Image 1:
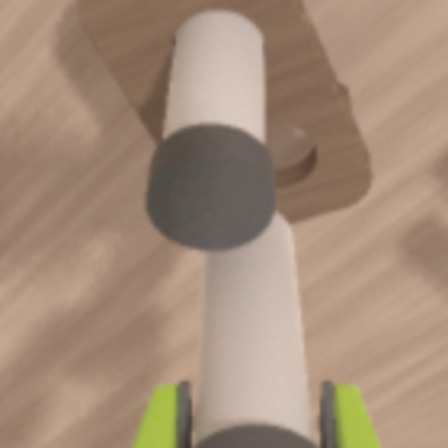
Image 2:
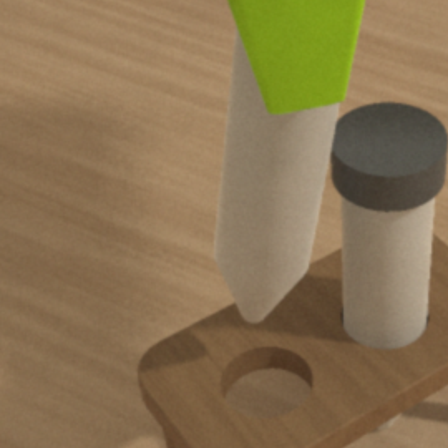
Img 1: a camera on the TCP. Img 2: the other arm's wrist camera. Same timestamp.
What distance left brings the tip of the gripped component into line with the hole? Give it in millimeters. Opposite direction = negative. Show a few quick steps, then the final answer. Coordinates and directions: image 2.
Tip at (253, 314), hole at (266, 381)
Gap along the axis ≈ 11.9 mm
Pushed straight in, it lands at (258, 359)
Its miss has a component of 6.1 px left
Scale that way ≈ 5.59 px/mm
Offset = 6.1 / 5.59 = 1.1 mm
=> -1.1
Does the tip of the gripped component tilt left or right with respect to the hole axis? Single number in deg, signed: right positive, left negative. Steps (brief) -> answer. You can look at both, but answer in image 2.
Tip at (253, 314)
30 mm back along its center line: (272, 179)
If it were straight, that would be at (237, 179)
The difference has a component of 34.6 px right
At about 6.61 px/mm, that's 34.6 / 6.61 = 5.2 mm
Its tail end leans asin(5.2 / 30) = 10° that way, so its tip points left
=> -10
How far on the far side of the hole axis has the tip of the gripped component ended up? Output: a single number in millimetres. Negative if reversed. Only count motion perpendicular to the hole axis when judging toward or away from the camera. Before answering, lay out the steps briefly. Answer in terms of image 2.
Image 2: tip at (253, 314), hole at (266, 381)
Image 1: tip at (246, 199), hole at (274, 156)
Let g be the gap along the axis, d the offset away from image 2's camera, and s the offset to the right in image 2
s ≈ -1.1 mm
In image 2 it looks 11.7 mm out along the axis: 0.64 g + 0.77 d = 11.7
In image 1 it looks -5.5 mm across the axis (right is positive): -0.99 d + 0.14 s = -5.5
Solving: g = 11.8 mm, d = 5.4 mm
=> 5.4
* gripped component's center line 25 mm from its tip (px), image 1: (248, 279)
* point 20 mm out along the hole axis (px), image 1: (276, 227)
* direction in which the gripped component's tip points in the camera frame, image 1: [-0.02, -0.60, 0.80]
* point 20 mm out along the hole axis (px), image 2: (258, 303)
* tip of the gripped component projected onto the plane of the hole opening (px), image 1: (246, 158)
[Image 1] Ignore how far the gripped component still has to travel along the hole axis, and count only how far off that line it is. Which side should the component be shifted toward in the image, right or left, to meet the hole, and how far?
Right, 5.5 mm
